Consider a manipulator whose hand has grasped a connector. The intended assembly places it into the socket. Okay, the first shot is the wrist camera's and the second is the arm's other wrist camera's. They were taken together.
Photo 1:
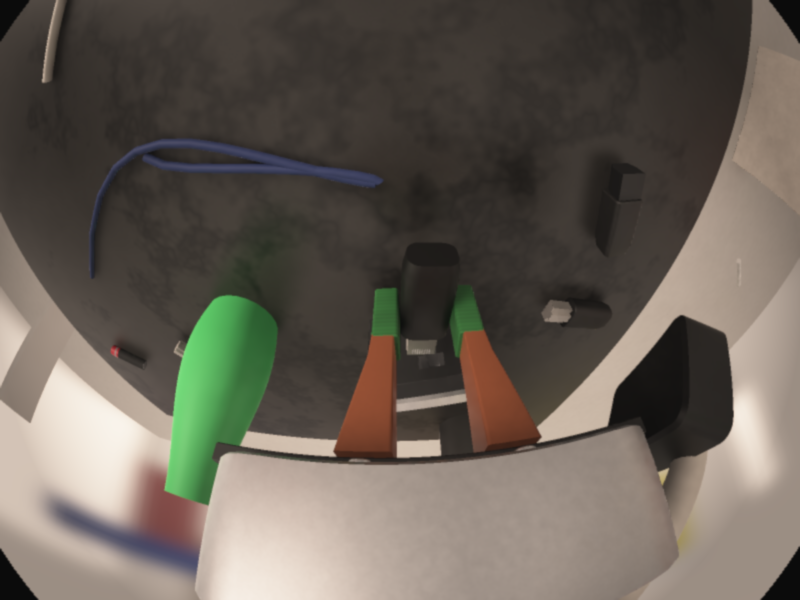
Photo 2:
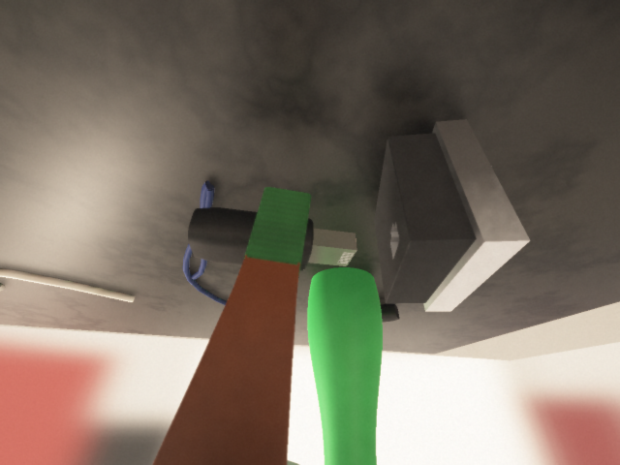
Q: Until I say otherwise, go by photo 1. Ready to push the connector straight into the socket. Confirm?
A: Not yet. Swing the connector's rear end 16° left and 5° away from the camera, pivoting on its tip. Shift the connector 2.7 mm right and 1.0 mm away from the camera. Then push it straight in.
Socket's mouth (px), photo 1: (431, 360)
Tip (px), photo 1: (420, 348)
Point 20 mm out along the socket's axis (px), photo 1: (422, 336)
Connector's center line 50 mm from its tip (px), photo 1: (432, 256)
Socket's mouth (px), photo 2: (394, 241)
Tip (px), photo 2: (351, 250)
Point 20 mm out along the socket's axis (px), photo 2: (334, 243)
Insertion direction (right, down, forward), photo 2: [0.99, -0.03, -0.11]
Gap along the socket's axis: 14.3 mm
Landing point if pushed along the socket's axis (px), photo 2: (394, 249)
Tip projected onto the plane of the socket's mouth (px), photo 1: (426, 364)

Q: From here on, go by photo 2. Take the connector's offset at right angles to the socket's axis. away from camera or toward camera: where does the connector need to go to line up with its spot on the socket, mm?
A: toward camera, 1.3 mm

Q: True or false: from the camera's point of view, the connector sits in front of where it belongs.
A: False
